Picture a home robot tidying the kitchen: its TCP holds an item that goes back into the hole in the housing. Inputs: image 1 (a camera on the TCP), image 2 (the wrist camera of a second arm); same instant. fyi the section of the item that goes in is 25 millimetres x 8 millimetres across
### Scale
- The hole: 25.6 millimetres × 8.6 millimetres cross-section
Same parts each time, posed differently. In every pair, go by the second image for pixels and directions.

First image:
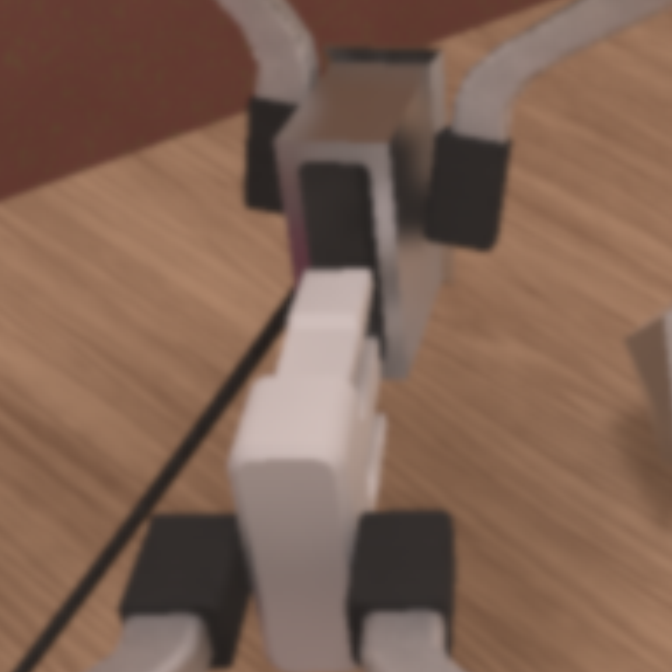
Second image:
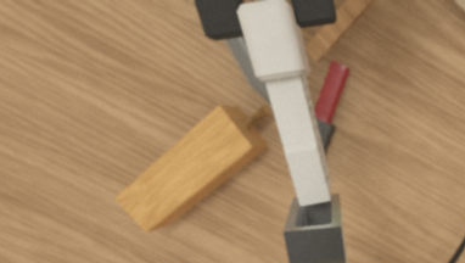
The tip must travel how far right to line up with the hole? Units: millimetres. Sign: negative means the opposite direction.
-1.3

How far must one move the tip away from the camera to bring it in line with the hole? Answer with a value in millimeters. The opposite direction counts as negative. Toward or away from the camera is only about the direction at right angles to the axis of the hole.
-10.8

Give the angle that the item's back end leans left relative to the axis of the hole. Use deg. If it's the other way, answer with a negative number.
6

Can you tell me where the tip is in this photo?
(317, 193)

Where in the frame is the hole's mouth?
(314, 210)

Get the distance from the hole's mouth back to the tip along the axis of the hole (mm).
1.6 mm

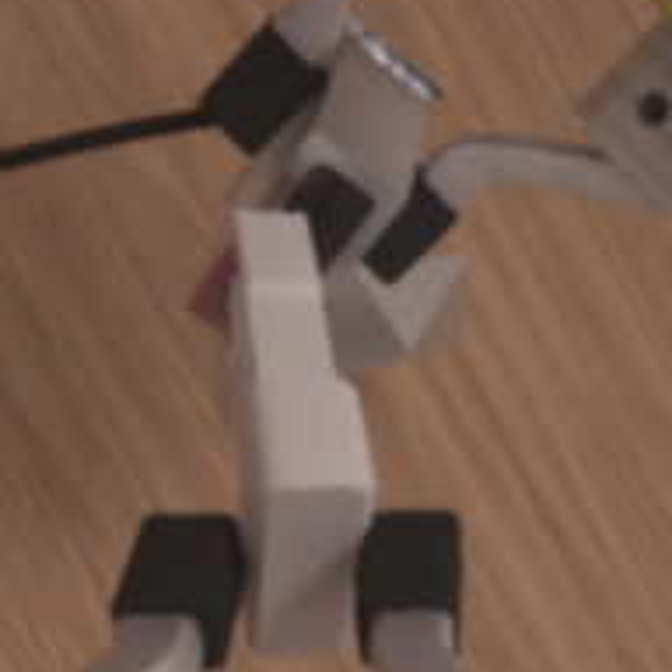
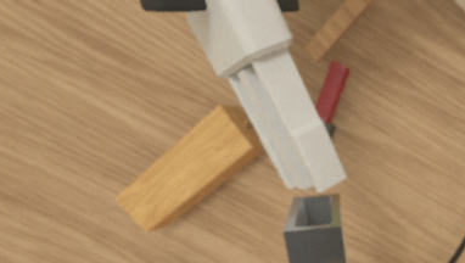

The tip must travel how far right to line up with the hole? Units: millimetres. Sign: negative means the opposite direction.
-1.2

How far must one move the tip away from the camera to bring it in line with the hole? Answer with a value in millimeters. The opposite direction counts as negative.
-2.4

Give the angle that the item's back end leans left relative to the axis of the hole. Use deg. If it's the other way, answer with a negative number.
18

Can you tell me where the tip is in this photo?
(315, 183)

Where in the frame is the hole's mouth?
(314, 210)

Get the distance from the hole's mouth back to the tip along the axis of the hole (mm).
6.3 mm

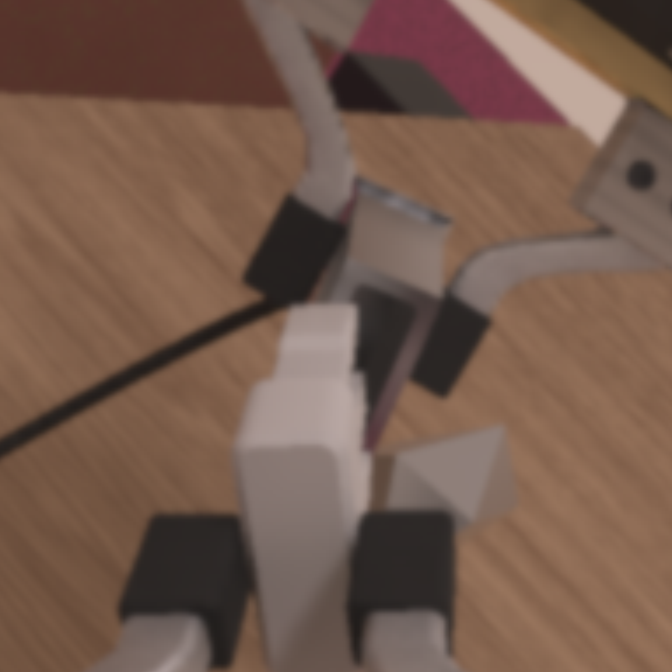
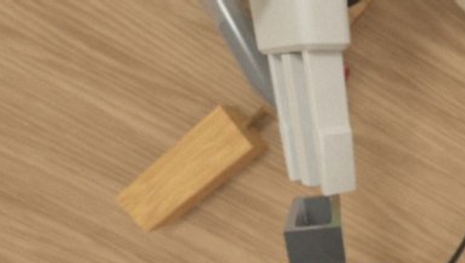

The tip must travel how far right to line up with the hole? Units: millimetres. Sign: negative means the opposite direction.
-2.6

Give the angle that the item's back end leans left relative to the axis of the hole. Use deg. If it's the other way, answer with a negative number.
0

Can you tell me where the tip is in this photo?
(321, 184)

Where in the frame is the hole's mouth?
(314, 210)

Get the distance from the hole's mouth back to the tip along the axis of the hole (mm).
6.6 mm

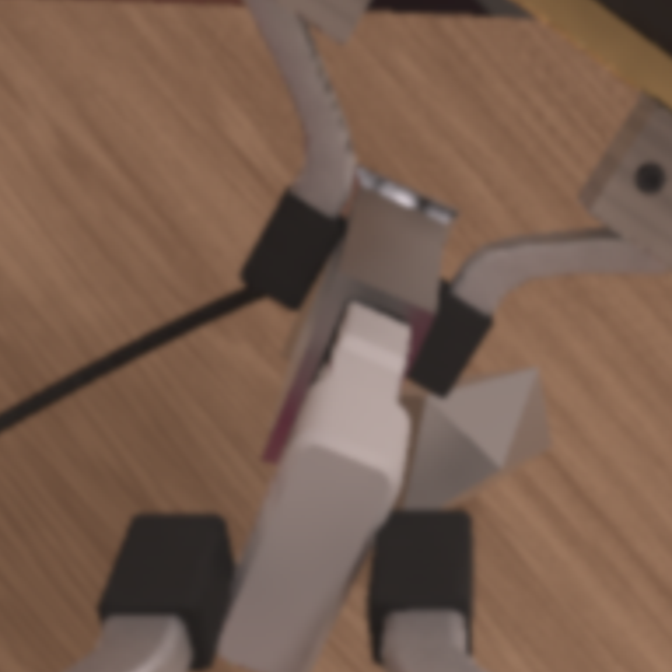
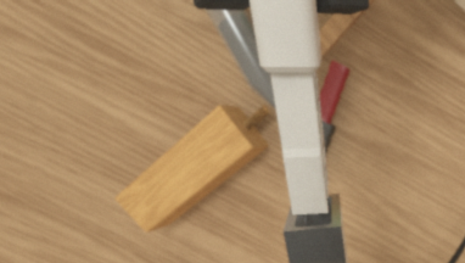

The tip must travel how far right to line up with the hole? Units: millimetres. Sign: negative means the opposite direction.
0.2

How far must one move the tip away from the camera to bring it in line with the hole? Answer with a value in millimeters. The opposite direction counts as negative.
2.2

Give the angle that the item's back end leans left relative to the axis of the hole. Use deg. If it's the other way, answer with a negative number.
-2

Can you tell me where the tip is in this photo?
(312, 196)

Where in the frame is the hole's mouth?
(314, 210)

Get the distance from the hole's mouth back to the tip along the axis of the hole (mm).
4.1 mm

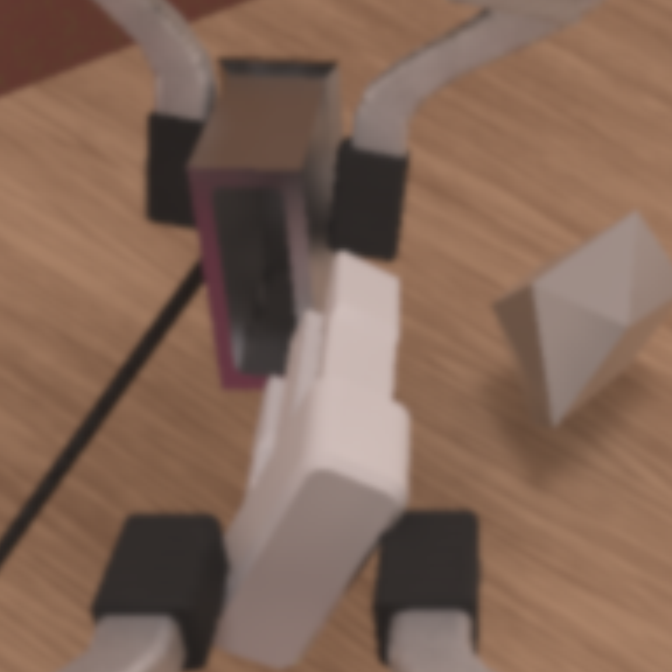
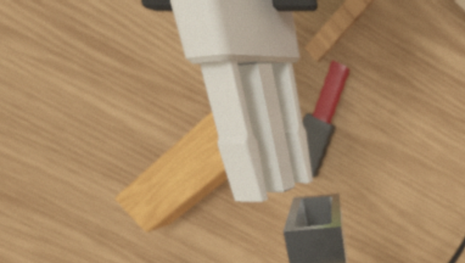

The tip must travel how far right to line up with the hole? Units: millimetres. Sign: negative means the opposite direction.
8.5

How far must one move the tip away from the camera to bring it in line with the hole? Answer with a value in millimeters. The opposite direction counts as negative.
-4.9

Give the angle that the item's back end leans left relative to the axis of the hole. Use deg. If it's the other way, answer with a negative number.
1

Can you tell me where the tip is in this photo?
(276, 190)

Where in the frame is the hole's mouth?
(314, 210)

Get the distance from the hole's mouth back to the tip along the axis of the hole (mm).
4.9 mm

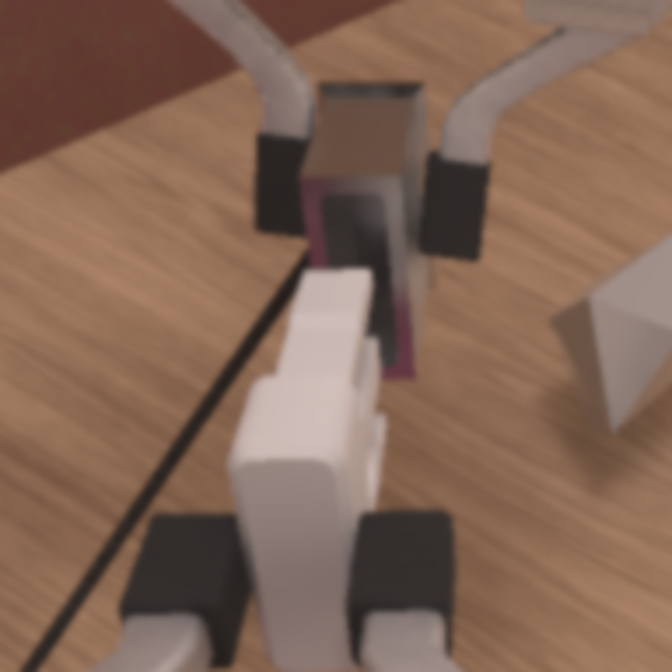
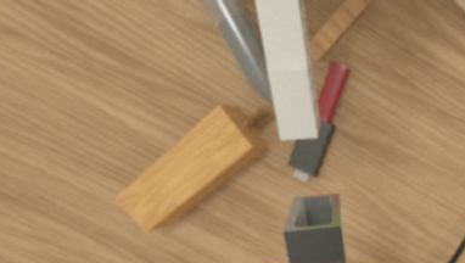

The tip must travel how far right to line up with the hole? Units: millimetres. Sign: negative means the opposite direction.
0.0

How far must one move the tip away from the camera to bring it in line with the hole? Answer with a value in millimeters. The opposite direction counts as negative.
0.0

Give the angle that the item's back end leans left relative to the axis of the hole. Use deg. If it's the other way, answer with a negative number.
0

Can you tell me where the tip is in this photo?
(302, 132)

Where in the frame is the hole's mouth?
(314, 210)

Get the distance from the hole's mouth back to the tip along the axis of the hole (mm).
19.1 mm
